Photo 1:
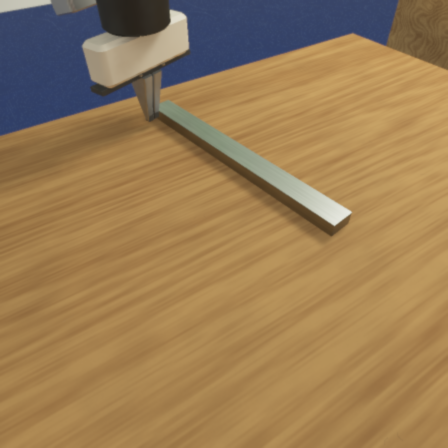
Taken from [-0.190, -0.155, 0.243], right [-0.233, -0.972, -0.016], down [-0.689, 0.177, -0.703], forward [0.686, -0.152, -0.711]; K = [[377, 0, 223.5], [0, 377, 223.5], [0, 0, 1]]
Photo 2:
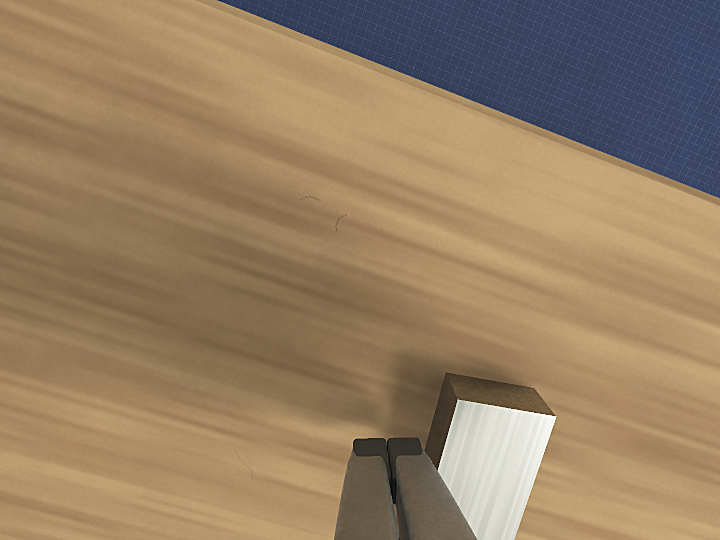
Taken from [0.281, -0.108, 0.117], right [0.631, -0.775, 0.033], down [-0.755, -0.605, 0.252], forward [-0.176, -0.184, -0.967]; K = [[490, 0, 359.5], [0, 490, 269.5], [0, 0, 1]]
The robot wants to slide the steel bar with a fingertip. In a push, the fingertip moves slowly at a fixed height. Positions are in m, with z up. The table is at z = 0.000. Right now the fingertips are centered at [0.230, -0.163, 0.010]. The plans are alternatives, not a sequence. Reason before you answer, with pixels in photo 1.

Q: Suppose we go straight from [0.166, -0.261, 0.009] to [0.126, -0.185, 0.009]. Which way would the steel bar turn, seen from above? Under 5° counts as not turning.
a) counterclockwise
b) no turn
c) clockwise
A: Center of mass: [234, 155]
Path: [245, 135] to [184, 166]
Looking along the push, its line passes 0.018 m right of the center of mass.
Pushing on the right turns it counterclockwise.
Answer: a

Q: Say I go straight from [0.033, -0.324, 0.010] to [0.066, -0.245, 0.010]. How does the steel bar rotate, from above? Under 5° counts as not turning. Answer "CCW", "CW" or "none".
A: Center of mass: [234, 155]
Path: [352, 202] to [257, 193]
Looking along the push, its line passes 0.062 m left of the center of mass.
Pushing on the left turns it clockwise.
Answer: CW

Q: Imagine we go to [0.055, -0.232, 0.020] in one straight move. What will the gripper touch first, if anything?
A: Path of the gripper's tip: [152, 118] to [248, 195]
Height above the table: 0.010 m to 0.020 m
Nothing is in the way.
Answer: Nothing

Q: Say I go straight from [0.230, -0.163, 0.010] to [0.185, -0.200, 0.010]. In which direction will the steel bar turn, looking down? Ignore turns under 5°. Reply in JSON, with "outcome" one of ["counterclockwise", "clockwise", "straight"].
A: Center of mass: [234, 155]
Path: [152, 118] to [189, 133]
The line of the push goes through the center of mass.
That leaves almost no lever to turn it.
Answer: {"outcome": "straight"}

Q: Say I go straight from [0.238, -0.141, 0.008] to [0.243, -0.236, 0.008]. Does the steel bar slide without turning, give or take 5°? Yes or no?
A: Center of mass: [234, 155]
Path: [134, 119] to [210, 106]
Looking along the push, its line passes 0.109 m left of the center of mass.
Pushing on the left turns it clockwise.
Answer: No
